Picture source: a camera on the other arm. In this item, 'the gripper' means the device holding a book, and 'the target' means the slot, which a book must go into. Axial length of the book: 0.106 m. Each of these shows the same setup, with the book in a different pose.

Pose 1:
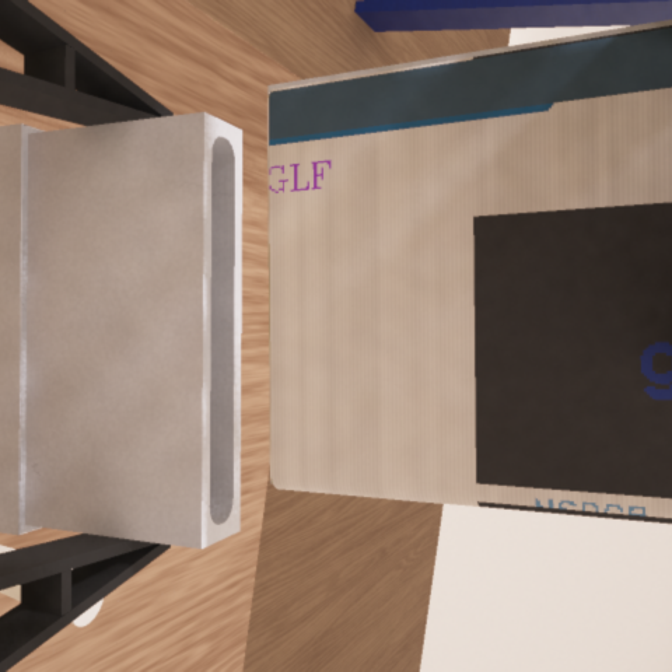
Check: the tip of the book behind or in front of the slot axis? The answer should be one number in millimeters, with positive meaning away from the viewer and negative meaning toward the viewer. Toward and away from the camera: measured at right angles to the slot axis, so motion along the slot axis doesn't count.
-3.1
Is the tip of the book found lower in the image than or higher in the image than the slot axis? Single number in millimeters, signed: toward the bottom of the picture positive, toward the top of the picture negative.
-6.7
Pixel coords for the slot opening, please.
(222, 330)

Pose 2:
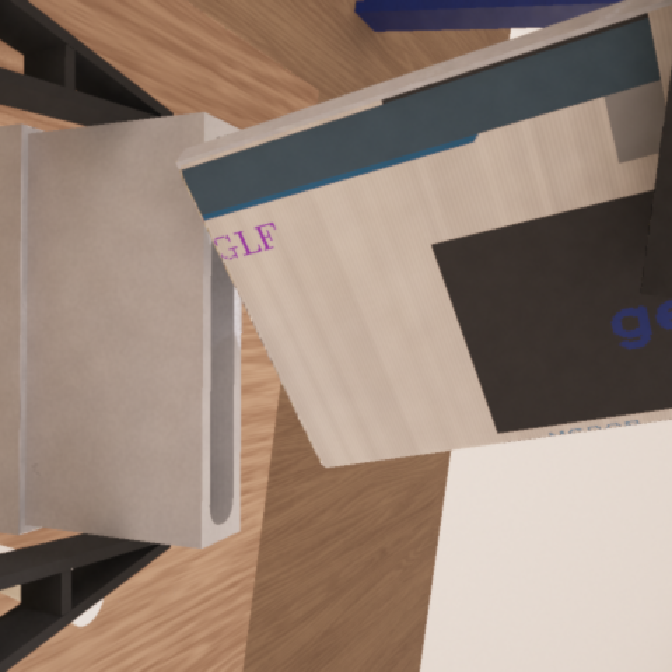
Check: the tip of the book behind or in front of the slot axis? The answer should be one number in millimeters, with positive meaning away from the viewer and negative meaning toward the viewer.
2.3
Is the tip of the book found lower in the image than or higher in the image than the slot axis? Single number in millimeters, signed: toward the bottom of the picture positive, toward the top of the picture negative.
-1.2
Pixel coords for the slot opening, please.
(222, 330)
